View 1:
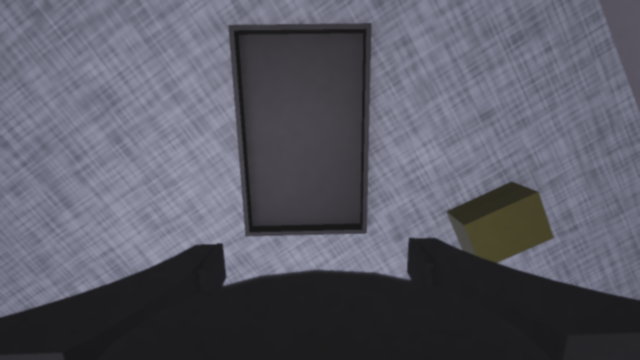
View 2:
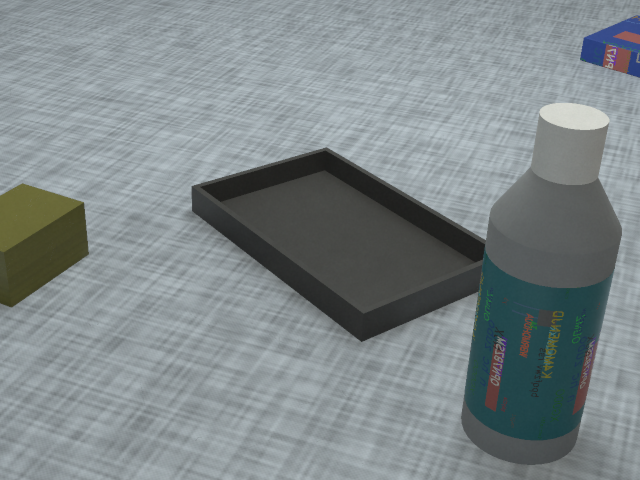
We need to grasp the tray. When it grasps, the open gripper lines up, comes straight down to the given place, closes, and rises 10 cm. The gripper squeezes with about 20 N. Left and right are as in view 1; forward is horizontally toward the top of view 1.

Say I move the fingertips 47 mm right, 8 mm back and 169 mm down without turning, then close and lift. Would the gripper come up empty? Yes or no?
No

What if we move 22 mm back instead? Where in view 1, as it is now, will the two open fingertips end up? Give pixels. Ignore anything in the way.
(229, 313) and (403, 307)

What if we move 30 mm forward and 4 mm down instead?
(221, 177) and (409, 172)
